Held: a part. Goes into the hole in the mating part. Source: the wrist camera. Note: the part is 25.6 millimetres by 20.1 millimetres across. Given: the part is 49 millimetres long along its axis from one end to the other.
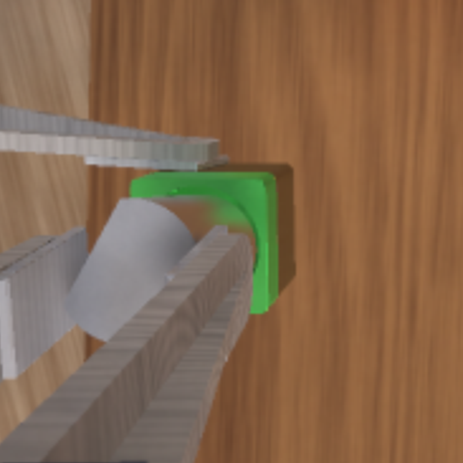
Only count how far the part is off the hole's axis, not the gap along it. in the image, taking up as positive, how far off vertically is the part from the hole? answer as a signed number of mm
+1.1 mm
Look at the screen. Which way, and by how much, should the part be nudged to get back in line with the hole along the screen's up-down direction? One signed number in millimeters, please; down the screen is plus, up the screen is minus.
+1.1 mm
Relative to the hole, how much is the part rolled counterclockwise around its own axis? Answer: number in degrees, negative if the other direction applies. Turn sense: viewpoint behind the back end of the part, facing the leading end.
-28
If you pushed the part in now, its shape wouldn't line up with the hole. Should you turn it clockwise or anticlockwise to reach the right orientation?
Turn it anticlockwise.
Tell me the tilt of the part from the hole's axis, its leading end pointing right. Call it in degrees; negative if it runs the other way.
-3
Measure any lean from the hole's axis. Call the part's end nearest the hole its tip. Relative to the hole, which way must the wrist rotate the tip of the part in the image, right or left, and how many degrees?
Right, 3 degrees
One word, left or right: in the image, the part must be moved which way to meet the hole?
left
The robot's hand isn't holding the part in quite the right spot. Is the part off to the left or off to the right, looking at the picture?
It's off to the right.
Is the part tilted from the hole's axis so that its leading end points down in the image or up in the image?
Down
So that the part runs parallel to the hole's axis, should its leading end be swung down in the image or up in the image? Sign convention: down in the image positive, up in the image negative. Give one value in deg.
-8
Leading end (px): (200, 250)
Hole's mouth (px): (199, 246)
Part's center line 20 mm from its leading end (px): (175, 257)
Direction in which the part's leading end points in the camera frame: [0.00, 0.04, 1.00]
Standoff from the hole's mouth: 0.0094 m
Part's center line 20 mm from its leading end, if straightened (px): (170, 270)
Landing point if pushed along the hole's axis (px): (212, 242)
